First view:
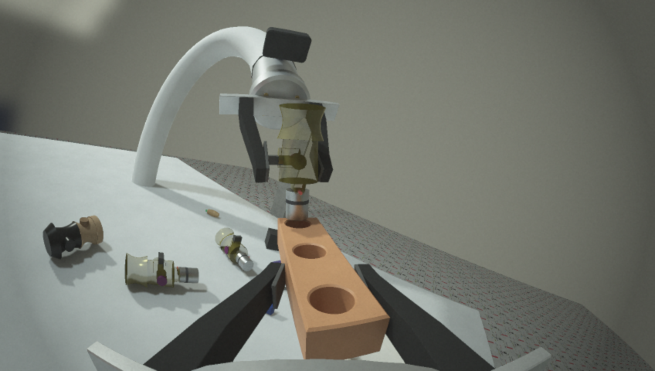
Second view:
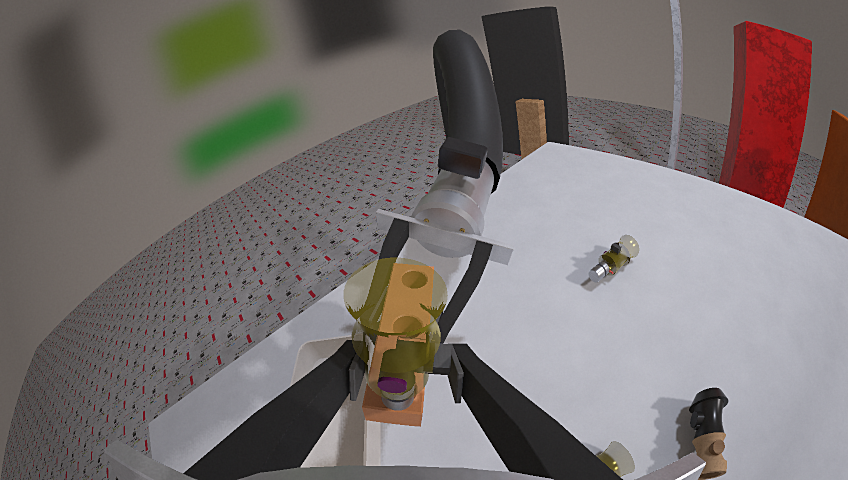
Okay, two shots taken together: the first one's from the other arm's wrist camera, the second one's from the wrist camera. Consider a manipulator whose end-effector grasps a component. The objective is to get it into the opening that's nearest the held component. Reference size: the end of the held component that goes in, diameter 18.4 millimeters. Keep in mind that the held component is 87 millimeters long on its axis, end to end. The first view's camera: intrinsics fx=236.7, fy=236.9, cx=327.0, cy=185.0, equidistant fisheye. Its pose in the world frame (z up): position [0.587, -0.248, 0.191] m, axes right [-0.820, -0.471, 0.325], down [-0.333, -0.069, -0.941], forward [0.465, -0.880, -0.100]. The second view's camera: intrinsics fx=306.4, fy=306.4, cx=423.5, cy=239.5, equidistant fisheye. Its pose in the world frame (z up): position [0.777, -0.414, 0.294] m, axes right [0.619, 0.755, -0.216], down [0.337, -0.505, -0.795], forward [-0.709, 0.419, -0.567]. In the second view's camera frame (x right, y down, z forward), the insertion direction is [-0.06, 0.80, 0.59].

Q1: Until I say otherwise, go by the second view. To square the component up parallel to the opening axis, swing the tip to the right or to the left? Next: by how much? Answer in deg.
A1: 0°
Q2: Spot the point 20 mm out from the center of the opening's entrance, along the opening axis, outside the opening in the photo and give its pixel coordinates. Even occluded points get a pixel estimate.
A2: (398, 372)
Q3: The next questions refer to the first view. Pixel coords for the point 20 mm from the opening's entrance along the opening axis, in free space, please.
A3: (298, 198)
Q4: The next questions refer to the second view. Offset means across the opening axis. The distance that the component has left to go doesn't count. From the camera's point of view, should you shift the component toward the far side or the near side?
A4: The far side
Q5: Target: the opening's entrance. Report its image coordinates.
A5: (398, 388)
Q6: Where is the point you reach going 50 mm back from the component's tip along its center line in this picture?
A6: (396, 349)
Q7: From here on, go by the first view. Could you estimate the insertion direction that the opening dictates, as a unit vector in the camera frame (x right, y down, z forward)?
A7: [-0.07, 0.98, 0.19]
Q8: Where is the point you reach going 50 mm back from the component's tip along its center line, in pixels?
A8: (299, 155)
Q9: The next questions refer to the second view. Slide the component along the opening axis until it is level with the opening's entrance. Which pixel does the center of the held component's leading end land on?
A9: (397, 398)
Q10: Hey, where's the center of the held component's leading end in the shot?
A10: (397, 396)
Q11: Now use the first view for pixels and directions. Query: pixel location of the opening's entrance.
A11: (297, 223)
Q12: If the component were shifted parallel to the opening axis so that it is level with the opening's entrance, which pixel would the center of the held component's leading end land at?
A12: (296, 220)
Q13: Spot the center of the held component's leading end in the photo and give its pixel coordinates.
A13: (296, 217)
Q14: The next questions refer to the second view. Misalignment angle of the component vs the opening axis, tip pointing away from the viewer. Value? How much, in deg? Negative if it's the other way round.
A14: 0
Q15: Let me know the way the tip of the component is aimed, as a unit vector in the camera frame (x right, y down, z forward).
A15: [-0.06, 0.80, 0.59]
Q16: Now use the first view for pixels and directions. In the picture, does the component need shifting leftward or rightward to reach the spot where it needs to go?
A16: It needs shifting rightward.
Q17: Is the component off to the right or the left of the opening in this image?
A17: The left
